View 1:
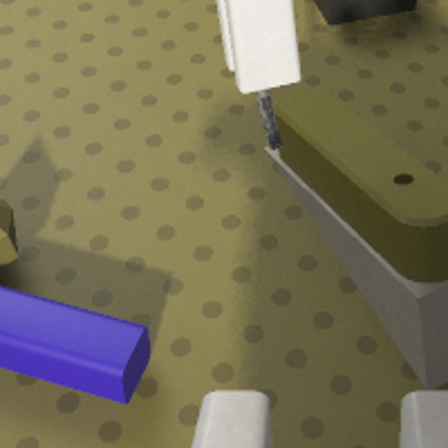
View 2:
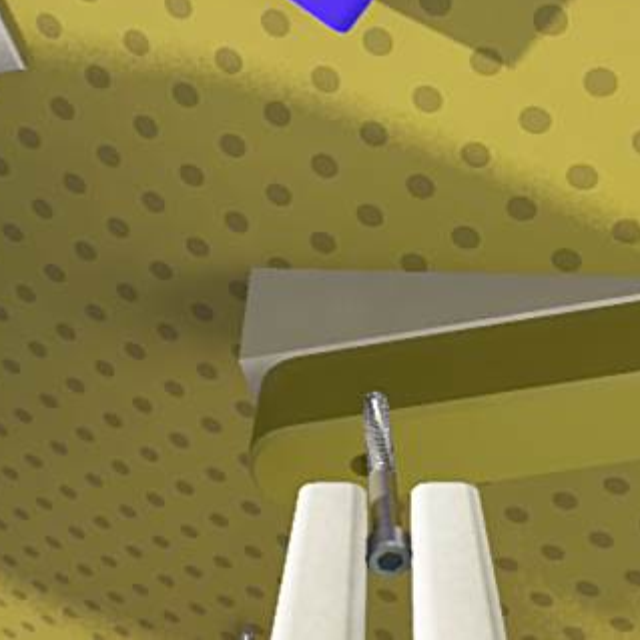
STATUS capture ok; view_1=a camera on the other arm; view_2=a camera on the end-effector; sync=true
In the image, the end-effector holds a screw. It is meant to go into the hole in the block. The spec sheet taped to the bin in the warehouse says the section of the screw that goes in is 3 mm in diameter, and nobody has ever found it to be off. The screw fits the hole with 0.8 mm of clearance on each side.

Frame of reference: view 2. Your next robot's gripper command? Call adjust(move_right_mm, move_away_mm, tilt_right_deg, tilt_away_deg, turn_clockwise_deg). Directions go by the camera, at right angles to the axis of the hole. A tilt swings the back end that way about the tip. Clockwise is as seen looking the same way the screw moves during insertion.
adjust(-1.0, 27.3, -4, 5, 0)
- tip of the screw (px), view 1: (276, 146)
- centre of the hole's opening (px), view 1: (403, 179)
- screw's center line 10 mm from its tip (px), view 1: (265, 104)
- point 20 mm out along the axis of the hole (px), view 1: (397, 100)
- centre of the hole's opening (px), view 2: (365, 465)
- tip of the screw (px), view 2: (375, 401)
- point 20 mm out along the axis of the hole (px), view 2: (362, 593)
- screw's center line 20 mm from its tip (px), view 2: (388, 539)
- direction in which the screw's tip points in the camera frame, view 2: [-0.08, -0.36, 0.93]
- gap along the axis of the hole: 15 mm
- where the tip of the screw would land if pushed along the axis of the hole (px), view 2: (376, 318)
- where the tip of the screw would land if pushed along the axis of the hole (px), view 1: (284, 205)
